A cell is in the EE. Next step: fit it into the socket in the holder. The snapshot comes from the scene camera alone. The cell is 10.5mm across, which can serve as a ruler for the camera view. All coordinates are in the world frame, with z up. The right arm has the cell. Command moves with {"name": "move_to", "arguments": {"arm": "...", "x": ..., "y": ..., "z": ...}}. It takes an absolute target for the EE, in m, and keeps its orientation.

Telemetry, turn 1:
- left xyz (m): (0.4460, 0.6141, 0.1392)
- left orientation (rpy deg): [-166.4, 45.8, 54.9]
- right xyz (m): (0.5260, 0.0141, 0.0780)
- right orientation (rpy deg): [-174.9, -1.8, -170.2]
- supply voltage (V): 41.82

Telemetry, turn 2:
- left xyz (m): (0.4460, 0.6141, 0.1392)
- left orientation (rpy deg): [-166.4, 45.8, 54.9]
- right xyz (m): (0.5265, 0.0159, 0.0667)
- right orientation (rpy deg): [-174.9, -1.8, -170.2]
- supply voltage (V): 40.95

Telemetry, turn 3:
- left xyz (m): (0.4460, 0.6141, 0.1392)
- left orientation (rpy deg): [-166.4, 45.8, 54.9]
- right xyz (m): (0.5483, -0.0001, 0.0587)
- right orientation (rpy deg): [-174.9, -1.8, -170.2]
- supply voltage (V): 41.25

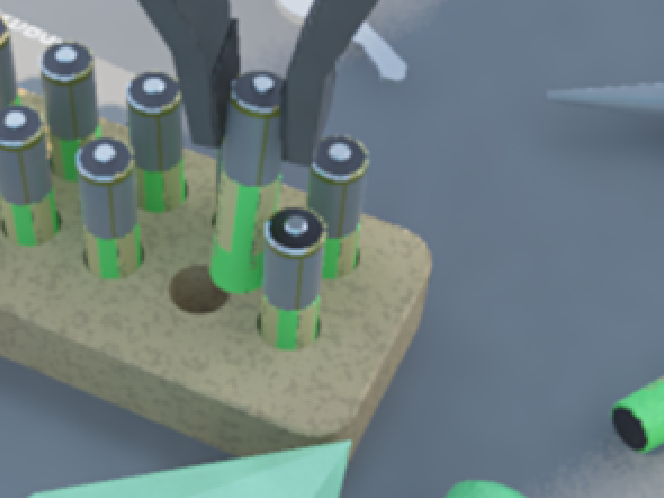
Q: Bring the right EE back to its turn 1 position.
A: {"name": "move_to", "arguments": {"arm": "right", "x": 0.5260, "y": 0.0141, "z": 0.0780}}
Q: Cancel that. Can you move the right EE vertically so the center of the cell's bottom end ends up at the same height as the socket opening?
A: {"name": "move_to", "arguments": {"arm": "right", "x": 0.5483, "y": -0.0001, "z": 0.0519}}
